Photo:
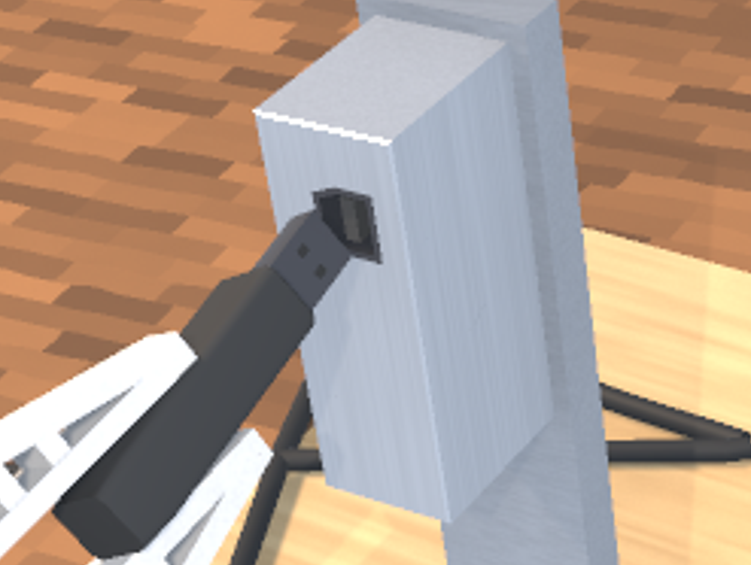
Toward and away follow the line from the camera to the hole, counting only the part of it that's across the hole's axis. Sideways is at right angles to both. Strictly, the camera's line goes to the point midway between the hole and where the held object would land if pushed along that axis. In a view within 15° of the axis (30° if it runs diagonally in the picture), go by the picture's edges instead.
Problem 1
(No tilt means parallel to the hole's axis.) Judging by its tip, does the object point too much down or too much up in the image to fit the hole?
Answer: up

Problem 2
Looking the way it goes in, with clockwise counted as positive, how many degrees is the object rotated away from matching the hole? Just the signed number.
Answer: -29

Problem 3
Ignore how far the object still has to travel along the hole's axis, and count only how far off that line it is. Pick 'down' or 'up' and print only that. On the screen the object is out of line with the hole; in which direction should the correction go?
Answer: down

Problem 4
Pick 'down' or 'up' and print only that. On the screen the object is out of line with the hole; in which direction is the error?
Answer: up

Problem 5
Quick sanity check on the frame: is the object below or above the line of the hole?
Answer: Above
